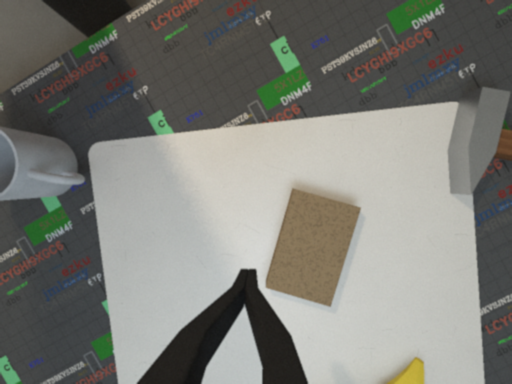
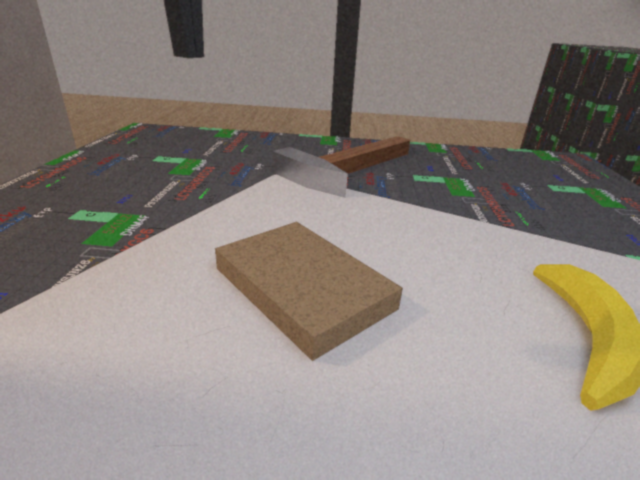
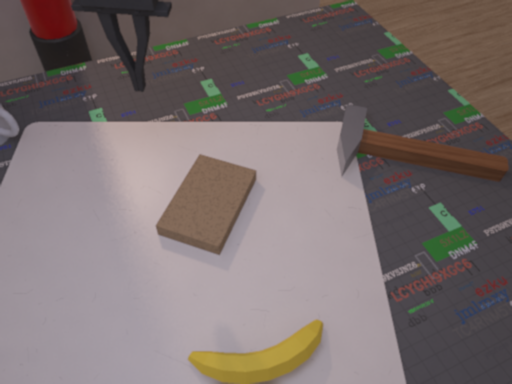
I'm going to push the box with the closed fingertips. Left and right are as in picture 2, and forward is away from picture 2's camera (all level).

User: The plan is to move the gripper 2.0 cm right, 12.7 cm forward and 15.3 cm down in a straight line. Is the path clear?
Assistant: Yes.
